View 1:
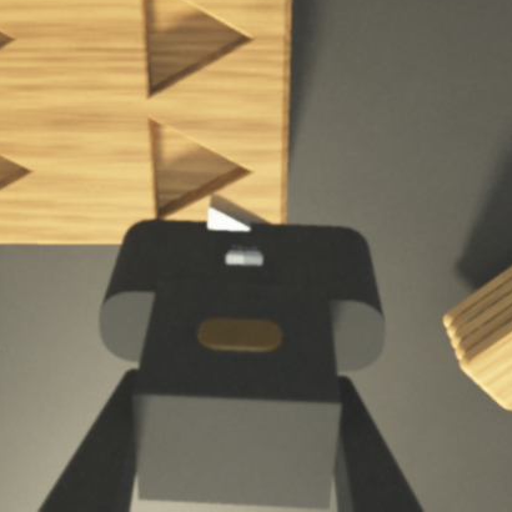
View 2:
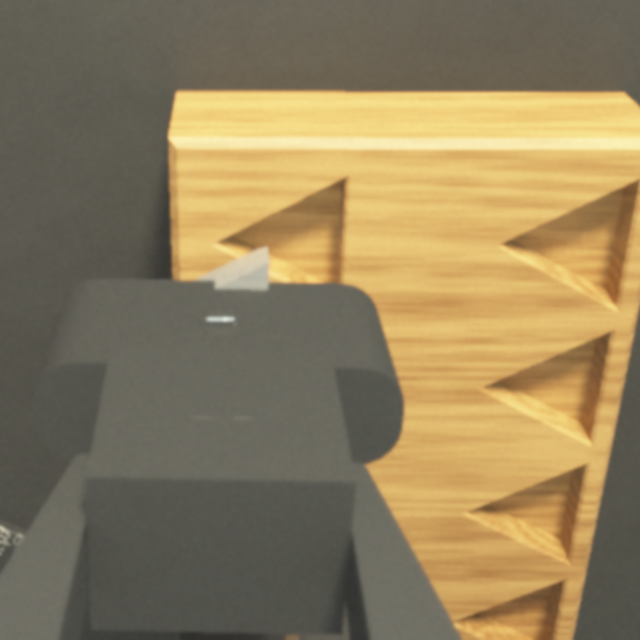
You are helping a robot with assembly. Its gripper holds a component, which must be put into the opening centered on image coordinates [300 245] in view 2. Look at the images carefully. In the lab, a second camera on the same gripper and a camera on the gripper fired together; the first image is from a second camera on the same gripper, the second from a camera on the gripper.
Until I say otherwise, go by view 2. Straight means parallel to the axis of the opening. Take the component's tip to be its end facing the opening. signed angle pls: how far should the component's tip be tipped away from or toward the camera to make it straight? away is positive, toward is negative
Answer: -3°
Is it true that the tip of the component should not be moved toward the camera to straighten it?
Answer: No
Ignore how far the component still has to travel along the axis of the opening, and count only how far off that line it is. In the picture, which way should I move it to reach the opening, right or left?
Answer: right
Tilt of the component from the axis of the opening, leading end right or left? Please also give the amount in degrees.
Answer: 1 degree left
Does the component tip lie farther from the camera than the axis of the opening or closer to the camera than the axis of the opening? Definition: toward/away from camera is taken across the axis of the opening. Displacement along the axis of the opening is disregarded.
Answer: closer
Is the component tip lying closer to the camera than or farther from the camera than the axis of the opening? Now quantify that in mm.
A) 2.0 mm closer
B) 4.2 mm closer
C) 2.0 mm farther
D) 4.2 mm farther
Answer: B
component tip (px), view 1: (246, 236)
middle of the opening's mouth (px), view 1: (185, 171)
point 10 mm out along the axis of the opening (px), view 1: (182, 188)
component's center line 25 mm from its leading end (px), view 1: (242, 302)
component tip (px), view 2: (219, 303)
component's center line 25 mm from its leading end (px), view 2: (219, 379)
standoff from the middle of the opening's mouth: 29.0 mm
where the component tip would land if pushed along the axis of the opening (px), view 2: (222, 231)
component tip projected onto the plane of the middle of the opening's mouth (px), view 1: (247, 182)
